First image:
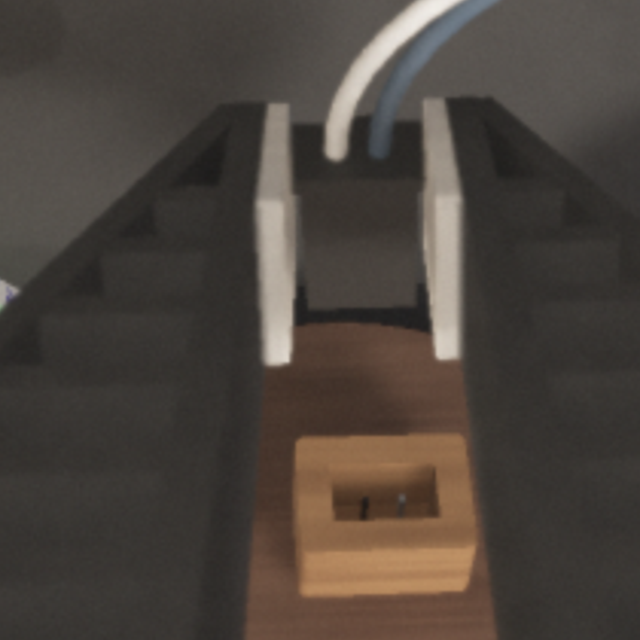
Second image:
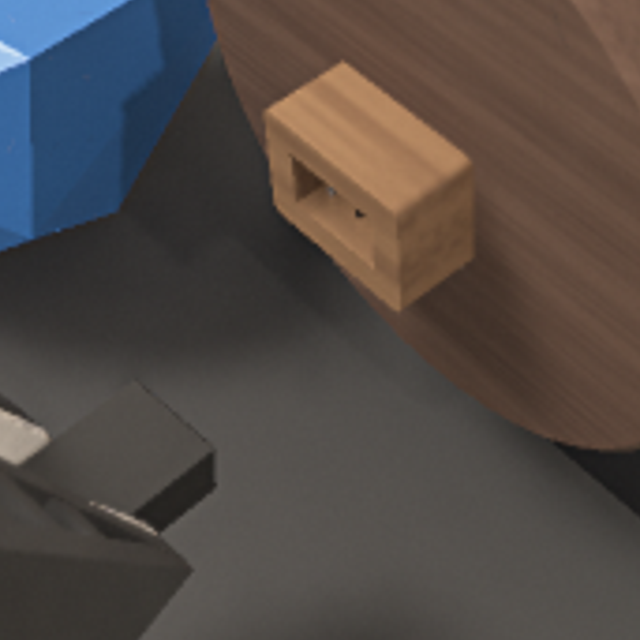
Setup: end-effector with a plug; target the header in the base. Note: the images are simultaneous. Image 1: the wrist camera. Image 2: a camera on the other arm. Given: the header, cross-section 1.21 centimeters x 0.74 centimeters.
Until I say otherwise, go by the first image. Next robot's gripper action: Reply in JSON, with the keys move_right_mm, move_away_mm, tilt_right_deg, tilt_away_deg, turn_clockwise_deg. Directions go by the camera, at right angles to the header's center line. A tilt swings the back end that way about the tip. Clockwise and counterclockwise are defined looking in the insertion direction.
{"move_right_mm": 5.2, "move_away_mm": -10.8, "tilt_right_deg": 4, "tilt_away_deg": 4, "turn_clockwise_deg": -3}
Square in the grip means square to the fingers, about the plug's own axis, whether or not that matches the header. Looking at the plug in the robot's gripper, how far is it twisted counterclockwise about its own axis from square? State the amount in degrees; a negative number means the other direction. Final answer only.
0
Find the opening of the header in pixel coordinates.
(384, 491)
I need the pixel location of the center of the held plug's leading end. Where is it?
(361, 283)
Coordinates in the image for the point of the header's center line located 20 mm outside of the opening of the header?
(398, 390)
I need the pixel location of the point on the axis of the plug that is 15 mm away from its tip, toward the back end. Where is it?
(358, 197)
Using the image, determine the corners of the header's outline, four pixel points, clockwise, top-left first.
(329, 465), (434, 462), (440, 518), (333, 521)
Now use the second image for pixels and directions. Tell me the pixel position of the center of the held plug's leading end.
(177, 432)
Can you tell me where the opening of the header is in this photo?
(332, 211)
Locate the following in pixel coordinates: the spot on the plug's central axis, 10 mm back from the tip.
(98, 493)
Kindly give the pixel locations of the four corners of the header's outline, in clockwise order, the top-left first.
(290, 153), (371, 219), (373, 269), (295, 203)
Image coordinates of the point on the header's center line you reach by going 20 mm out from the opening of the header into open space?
(171, 320)
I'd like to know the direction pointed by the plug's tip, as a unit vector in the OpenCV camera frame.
[0.68, -0.51, 0.52]
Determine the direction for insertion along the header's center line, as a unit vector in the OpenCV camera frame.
[0.74, -0.51, 0.44]
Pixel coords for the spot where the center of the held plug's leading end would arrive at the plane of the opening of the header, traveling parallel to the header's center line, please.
(359, 303)
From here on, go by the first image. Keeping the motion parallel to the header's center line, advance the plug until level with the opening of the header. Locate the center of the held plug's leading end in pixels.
(348, 408)
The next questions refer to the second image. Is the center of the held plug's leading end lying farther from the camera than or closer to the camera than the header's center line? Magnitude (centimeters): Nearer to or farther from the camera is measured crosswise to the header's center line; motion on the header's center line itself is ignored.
0.77 cm farther
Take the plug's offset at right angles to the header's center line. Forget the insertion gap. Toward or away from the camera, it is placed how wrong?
Too far away from the camera
